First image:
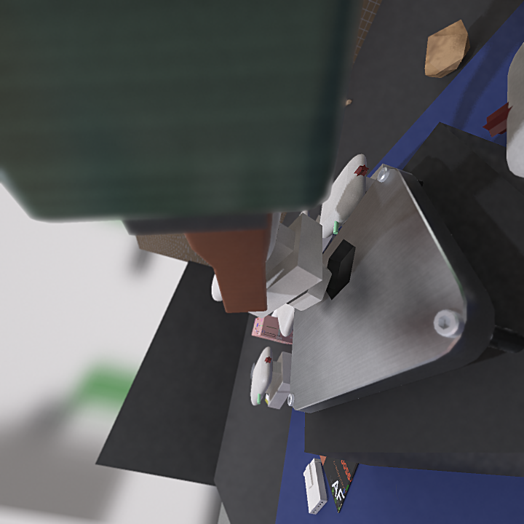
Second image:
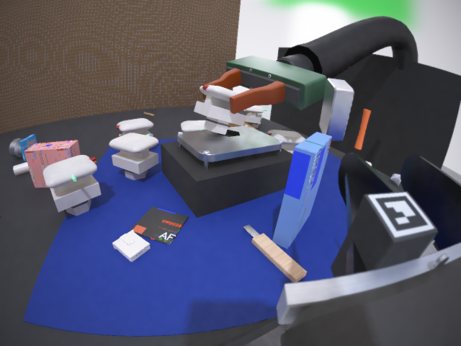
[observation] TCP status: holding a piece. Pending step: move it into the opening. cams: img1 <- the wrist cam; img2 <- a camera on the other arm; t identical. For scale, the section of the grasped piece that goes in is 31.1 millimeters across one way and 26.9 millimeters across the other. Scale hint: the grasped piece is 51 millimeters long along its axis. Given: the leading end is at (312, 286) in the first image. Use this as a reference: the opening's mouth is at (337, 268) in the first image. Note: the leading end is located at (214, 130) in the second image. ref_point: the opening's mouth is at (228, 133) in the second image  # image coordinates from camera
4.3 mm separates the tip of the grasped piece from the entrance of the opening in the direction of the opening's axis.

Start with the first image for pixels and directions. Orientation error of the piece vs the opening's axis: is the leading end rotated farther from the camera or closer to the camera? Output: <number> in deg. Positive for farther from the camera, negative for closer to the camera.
11
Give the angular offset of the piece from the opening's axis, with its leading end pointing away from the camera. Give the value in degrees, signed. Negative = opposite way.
11
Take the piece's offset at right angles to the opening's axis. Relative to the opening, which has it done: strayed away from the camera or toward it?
away
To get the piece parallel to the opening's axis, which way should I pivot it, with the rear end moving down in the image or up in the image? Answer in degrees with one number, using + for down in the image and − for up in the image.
12
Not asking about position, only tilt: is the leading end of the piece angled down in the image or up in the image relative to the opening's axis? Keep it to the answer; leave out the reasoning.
down
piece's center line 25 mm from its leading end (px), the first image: (276, 266)
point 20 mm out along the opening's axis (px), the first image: (300, 257)
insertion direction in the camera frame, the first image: [0.96, 0.28, 0.10]
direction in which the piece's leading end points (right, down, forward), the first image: [0.84, 0.46, 0.29]
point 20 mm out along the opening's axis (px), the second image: (229, 117)
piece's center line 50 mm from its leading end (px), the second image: (226, 90)
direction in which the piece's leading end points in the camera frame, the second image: [-0.30, 0.92, 0.26]
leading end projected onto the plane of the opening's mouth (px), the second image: (214, 134)
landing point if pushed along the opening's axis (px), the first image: (320, 288)
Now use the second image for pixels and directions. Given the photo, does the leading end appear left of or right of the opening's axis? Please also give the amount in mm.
left, 17.3 mm
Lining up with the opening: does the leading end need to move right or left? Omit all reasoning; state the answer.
right
